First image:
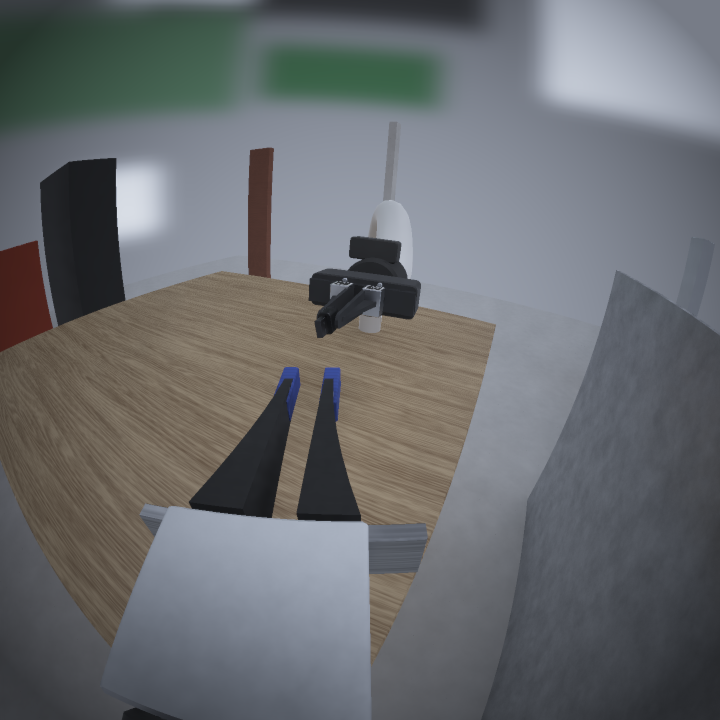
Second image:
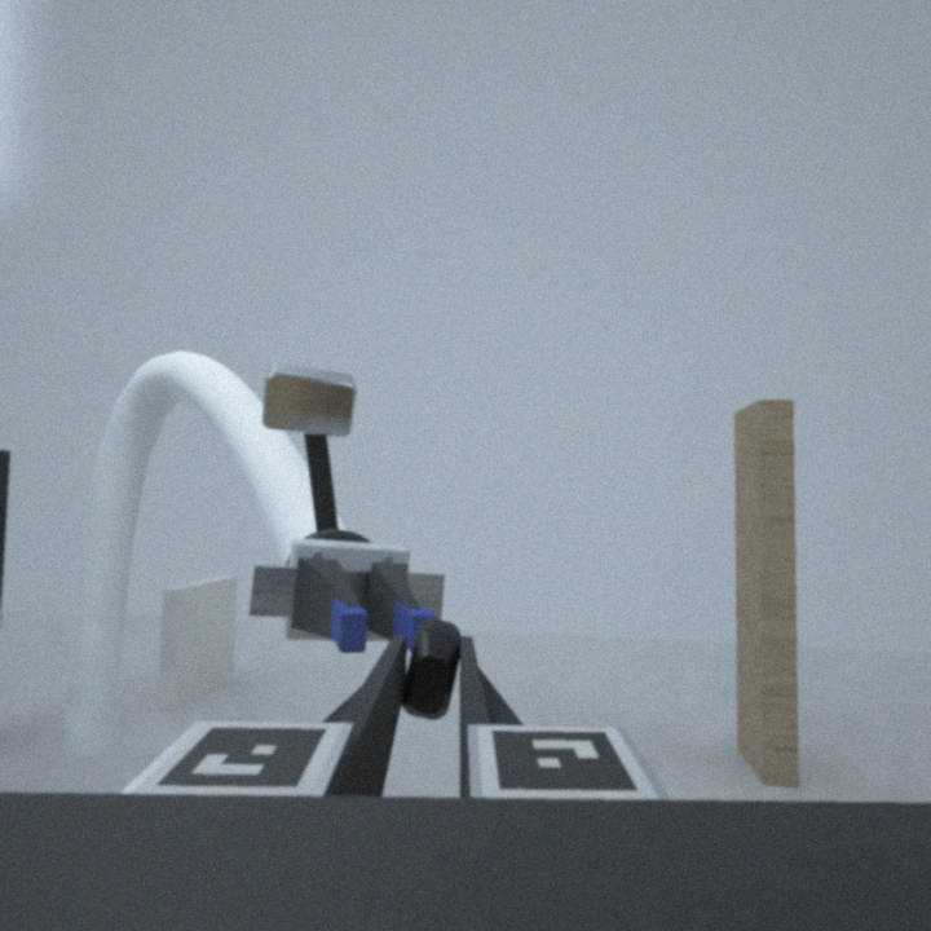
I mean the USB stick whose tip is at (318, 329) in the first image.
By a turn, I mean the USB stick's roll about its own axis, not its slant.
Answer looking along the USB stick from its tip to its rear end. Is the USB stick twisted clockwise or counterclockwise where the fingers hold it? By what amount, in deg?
Counterclockwise, 12°

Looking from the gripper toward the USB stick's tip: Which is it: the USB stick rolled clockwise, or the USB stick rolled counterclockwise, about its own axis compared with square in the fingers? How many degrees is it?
Clockwise, 12°
